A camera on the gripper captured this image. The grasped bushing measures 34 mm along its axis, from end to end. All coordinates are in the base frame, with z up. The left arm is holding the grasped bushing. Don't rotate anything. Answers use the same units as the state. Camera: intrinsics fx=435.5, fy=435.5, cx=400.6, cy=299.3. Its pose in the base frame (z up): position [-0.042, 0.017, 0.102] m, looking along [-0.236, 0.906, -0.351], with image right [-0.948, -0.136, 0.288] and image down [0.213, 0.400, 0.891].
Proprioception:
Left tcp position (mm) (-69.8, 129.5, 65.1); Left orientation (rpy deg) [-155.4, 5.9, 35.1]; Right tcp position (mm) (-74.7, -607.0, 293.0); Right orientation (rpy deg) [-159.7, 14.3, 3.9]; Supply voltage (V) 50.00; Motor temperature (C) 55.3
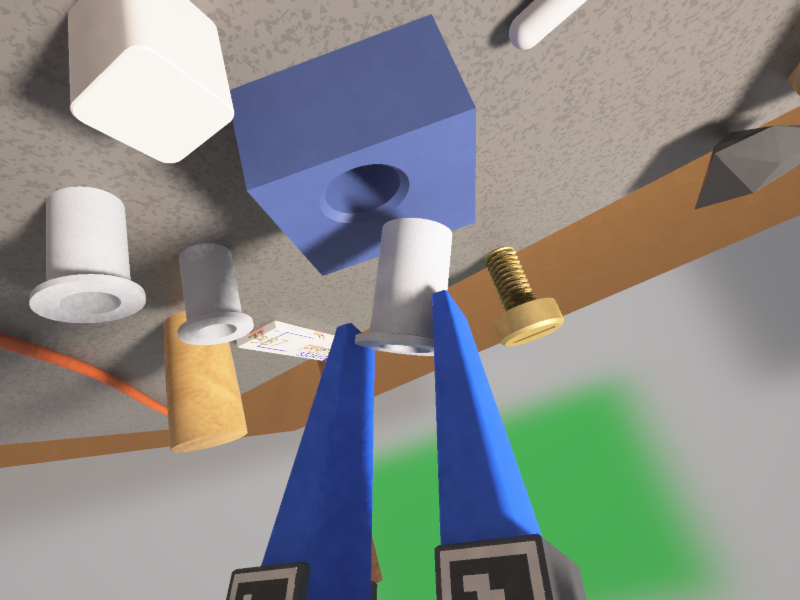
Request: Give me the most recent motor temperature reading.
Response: 55.3 C
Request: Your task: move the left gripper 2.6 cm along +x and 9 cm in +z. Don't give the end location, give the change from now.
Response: (26.0, 0.0, 90.0)
